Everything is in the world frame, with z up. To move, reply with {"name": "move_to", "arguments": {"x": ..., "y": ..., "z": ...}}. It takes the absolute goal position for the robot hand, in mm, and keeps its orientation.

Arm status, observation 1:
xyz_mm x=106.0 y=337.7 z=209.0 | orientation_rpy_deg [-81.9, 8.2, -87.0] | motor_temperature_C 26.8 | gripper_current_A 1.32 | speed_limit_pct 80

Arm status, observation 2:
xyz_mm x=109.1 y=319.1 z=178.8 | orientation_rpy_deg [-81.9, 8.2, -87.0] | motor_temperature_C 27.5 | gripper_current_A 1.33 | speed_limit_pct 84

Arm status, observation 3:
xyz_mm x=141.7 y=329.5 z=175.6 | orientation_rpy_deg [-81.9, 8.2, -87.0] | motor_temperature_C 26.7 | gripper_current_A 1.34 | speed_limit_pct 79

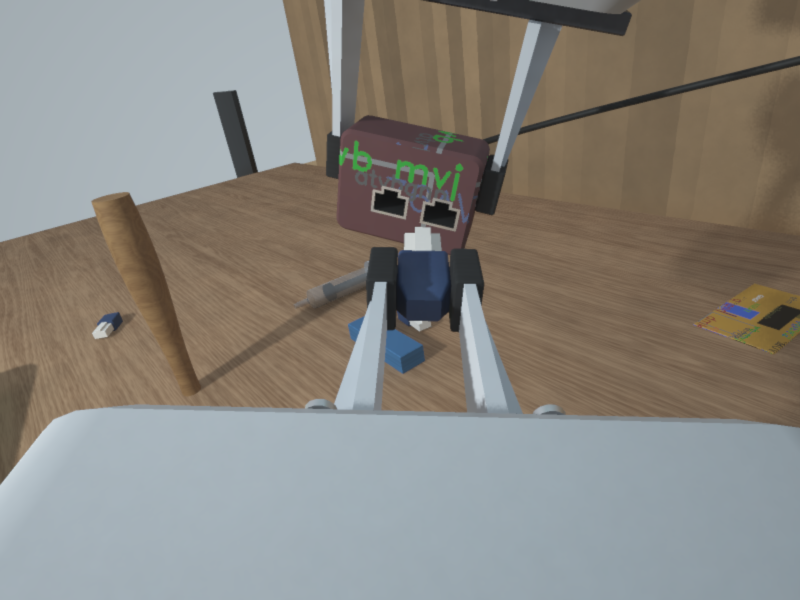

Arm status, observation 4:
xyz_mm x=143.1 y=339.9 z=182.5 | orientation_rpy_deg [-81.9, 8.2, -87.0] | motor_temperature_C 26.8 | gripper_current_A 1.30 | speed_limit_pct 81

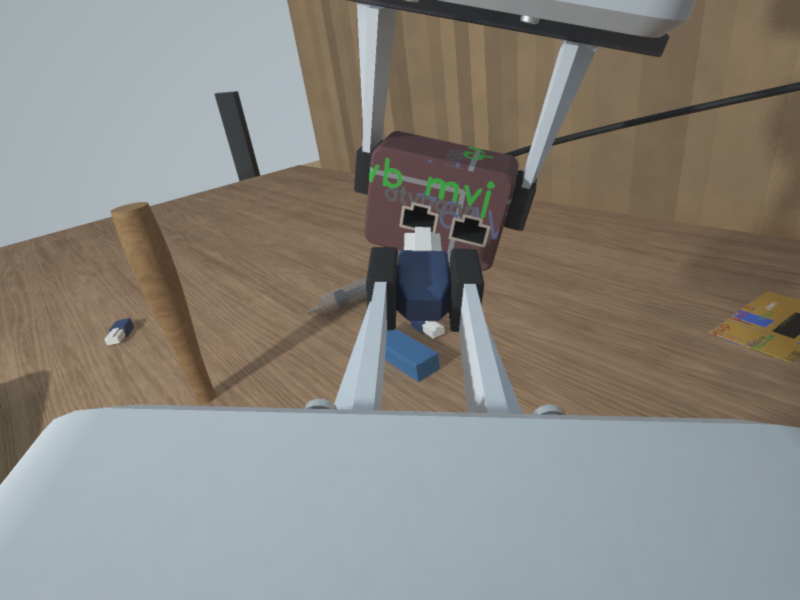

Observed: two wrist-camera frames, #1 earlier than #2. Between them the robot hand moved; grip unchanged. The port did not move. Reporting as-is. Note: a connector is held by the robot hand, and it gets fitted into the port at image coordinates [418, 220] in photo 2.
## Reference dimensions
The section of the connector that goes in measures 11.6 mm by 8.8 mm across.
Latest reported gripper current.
1.30 A
